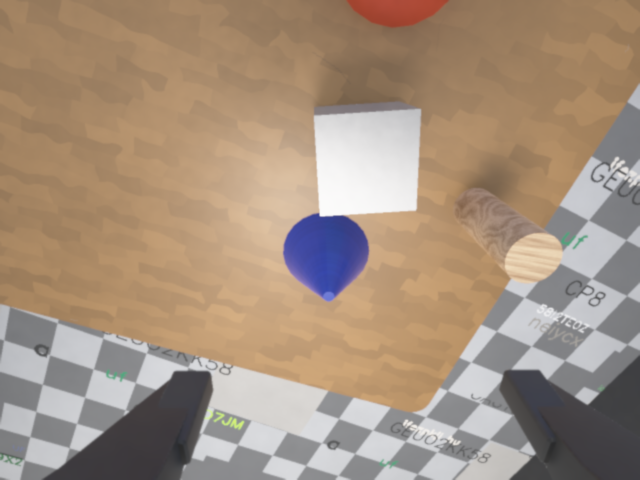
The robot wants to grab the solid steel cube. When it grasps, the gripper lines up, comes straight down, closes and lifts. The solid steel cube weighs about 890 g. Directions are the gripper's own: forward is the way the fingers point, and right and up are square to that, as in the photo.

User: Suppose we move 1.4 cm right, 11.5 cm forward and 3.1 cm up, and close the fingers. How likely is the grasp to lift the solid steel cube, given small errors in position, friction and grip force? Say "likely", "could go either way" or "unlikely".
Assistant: likely
